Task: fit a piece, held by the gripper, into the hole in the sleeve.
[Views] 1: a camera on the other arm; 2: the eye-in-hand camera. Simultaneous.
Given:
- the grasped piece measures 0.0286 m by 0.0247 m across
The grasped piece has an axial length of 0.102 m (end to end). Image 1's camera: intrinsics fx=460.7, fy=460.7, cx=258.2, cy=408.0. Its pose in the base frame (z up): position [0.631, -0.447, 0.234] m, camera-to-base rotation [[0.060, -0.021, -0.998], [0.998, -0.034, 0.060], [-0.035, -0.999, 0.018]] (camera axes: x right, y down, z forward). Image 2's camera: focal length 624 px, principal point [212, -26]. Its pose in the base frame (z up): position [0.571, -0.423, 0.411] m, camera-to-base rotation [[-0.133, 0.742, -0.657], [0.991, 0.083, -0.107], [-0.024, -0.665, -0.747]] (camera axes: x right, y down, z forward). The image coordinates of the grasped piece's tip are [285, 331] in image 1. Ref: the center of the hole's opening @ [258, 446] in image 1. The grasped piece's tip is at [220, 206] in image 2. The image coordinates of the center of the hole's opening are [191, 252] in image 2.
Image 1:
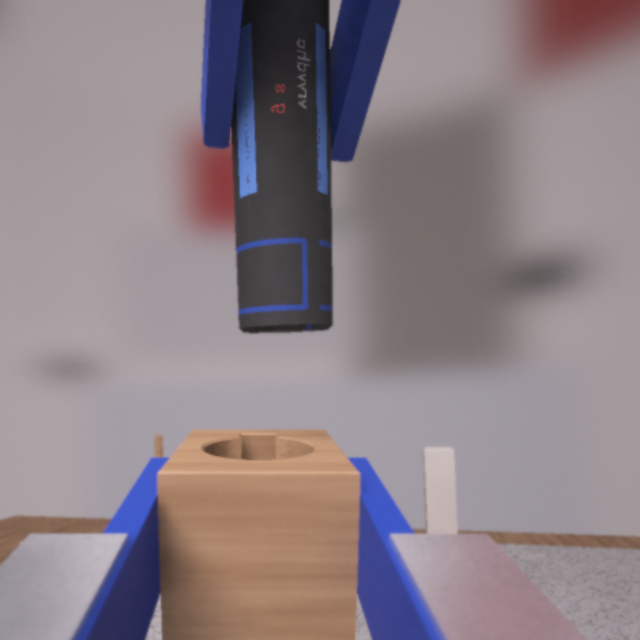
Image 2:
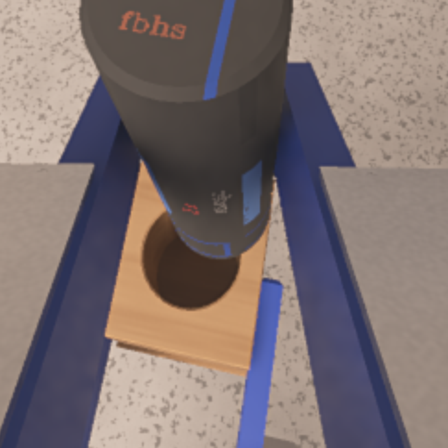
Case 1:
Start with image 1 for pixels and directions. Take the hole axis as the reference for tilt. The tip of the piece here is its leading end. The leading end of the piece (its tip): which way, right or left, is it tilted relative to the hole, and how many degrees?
Right, 2°
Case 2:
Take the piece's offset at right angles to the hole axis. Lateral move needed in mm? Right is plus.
-6.9 mm
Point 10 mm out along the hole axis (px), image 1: [258, 407]
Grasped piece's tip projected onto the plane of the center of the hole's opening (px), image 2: [221, 229]
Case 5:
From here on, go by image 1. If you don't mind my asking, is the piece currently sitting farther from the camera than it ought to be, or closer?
farther
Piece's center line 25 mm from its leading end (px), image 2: [216, 179]
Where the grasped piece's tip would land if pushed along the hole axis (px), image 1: [285, 440]
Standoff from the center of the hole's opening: 29.2 mm
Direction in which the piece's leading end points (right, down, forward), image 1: [0.03, 0.99, 0.13]
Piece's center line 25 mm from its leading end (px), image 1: [283, 232]
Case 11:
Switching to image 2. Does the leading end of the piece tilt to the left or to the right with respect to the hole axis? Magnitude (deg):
2° right
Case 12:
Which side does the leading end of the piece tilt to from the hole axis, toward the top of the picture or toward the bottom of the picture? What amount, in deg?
0°
